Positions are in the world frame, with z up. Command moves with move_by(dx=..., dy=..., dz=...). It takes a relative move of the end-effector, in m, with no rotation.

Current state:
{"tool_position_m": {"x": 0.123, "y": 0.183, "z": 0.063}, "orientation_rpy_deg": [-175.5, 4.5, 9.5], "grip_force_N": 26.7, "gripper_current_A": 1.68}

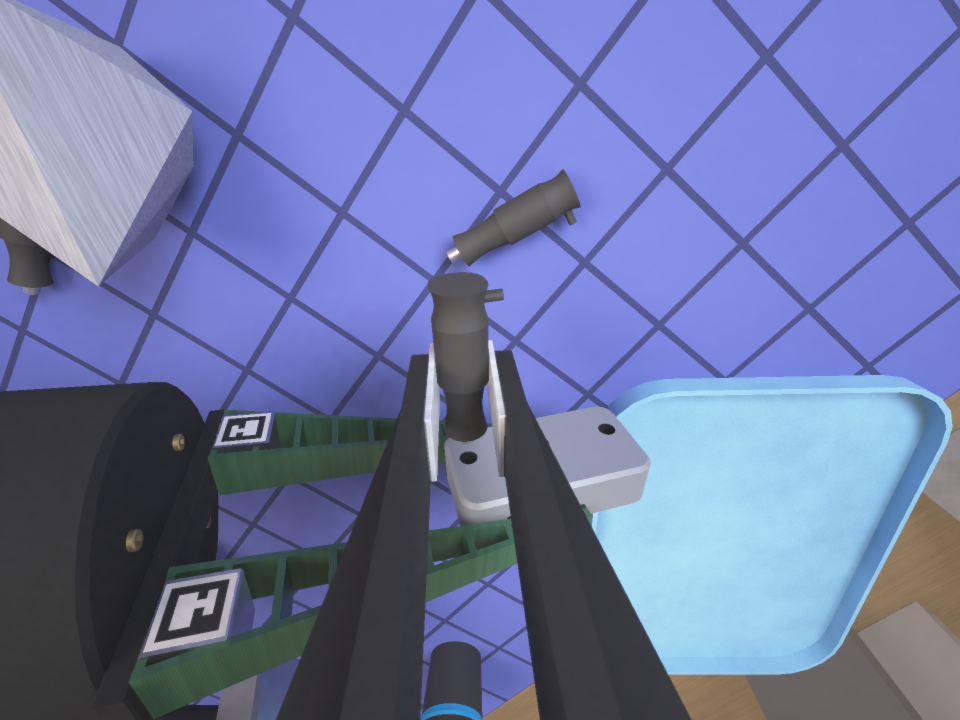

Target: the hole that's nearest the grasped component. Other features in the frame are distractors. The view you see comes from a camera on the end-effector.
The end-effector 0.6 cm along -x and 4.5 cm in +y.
move_by(dx=-0.006, dy=0.045, dz=0.000)
